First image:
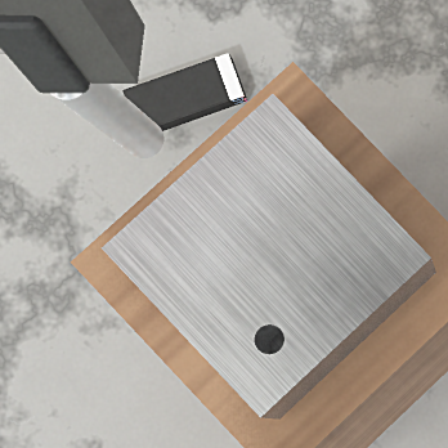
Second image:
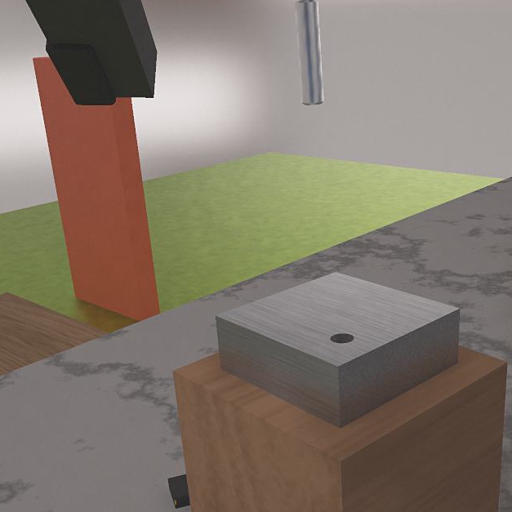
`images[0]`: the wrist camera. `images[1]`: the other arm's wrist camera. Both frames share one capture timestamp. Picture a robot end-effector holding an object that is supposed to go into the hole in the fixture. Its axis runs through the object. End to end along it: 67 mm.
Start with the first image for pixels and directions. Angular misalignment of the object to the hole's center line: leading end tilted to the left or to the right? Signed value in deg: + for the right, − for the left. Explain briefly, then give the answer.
Leading end at [146, 140]
20 mm back along its center line: [96, 100]
If it were straight, that would be at [98, 100]
The difference has a component of 2.9 px to the left
At about 6.31 px/mm, that's 2.9 / 6.31 = 0.5 mm
Its tail end leans asin(0.5 / 20) = 1° that way, so its leading end points to the right
Answer: 1
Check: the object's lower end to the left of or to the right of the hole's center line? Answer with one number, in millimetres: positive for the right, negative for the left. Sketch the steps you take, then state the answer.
Leading end at [146, 140], hole at [269, 339]
Gap along the axis ≈ 68.5 mm
Pushed straight in, it lands at [246, 227]
Its miss has a component of 25.2 px to the left
Scale that way ≈ 3.95 px/mm
Offset = 25.2 / 3.95 = 6.4 mm
Answer: -6.4
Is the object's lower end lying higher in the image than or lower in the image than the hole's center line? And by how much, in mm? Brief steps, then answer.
Leading end at [146, 140], hole at [269, 339]
Gap along the axis ≈ 68.5 mm
Pushed straight in, it lands at [246, 227]
Its miss has a component of 112.4 px toward the top of the picture
Scale that way ≈ 3.89 px/mm
Offset = 112.4 / 3.89 = 28.9 mm
Answer: 28.9 mm higher
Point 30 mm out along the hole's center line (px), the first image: [236, 324]
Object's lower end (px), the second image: [312, 104]
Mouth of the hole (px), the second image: [342, 338]
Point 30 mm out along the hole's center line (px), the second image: [339, 246]
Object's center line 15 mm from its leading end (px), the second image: [309, 53]
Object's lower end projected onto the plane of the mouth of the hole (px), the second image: [321, 305]
